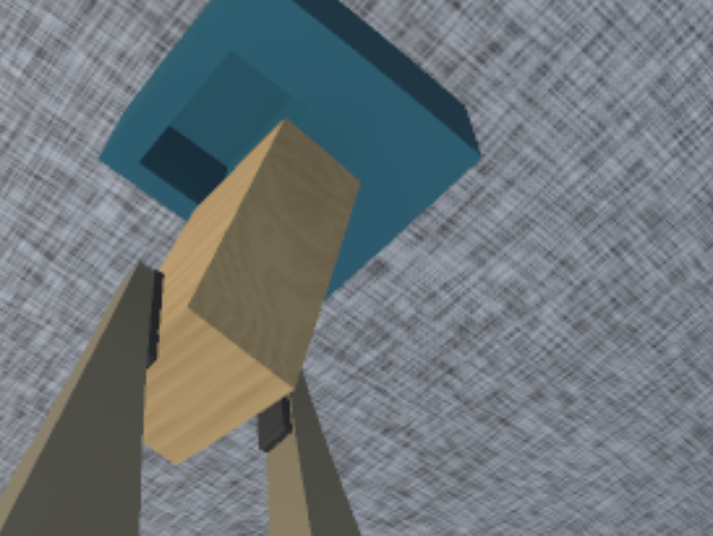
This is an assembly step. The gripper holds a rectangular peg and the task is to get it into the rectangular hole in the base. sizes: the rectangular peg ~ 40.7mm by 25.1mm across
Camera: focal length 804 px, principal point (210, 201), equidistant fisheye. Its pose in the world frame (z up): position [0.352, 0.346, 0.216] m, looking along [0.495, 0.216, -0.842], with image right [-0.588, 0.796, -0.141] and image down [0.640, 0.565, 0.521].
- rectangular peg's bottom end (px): (274, 196)
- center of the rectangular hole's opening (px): (222, 138)
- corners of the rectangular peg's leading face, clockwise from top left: (285, 117), (360, 181), (264, 265), (194, 209)
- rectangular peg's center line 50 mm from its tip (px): (215, 321)
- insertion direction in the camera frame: [0.14, -0.52, 0.84]
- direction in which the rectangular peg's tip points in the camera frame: [0.31, -0.54, 0.78]
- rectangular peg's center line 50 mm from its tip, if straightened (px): (256, 319)
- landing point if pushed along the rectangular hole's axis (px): (275, 187)

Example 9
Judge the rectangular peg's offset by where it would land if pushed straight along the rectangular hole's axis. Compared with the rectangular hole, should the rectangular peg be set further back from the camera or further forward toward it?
Further forward

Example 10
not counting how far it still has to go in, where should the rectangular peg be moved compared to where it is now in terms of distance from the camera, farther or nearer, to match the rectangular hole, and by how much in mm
nearer, 11.4 mm

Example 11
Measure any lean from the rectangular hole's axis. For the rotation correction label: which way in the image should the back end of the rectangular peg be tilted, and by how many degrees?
Right, 9°

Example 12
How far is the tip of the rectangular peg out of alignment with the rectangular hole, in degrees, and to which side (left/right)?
9 degrees, right

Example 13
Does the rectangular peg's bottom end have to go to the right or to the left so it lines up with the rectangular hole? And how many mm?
left, 16.2 mm

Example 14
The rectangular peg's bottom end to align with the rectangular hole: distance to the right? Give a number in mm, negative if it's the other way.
-16.2

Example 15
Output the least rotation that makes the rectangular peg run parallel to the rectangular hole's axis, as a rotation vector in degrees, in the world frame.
[-6, -8, 0]

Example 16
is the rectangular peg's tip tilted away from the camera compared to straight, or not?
no

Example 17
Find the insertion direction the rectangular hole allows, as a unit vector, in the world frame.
[0.00, 0.00, -1.00]

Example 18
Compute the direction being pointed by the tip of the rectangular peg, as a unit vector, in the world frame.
[-0.14, 0.11, -0.98]

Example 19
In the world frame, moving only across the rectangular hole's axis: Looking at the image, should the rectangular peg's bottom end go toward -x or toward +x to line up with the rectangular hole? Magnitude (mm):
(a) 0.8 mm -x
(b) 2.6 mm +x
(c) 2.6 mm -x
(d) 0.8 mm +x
c
